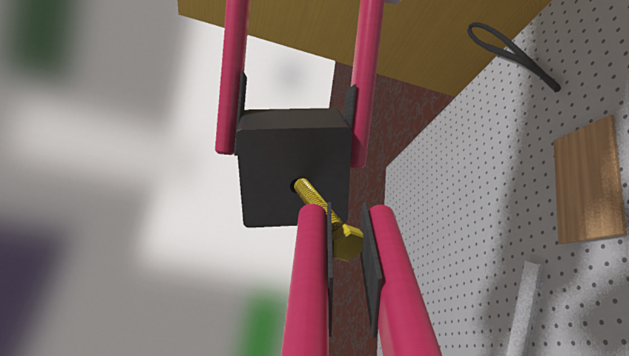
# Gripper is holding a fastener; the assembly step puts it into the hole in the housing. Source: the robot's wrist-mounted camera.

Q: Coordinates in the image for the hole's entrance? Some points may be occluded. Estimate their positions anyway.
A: (298, 186)

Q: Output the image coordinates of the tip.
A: (301, 185)

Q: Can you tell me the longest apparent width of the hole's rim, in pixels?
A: 17

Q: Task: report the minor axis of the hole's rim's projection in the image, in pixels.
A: 15

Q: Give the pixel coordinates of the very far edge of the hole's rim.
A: (299, 193)

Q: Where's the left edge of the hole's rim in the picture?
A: (289, 187)

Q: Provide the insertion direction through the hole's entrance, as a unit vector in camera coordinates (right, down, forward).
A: [-0.09, -0.41, 0.91]

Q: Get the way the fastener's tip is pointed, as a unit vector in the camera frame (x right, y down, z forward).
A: [-0.35, -0.40, 0.85]

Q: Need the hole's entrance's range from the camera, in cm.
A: 14.5 cm

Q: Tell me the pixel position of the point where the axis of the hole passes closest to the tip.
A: (298, 188)

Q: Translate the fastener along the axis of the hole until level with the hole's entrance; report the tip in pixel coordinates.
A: (301, 183)

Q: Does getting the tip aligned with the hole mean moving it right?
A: No

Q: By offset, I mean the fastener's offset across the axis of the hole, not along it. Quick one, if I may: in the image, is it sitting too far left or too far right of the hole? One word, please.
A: right

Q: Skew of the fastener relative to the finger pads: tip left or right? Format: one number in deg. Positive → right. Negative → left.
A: -22

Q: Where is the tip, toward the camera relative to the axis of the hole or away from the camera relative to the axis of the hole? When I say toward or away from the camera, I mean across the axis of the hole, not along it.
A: Toward

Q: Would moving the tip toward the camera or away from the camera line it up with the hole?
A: Away

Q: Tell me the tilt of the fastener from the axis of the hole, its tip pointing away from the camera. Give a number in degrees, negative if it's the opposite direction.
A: -3
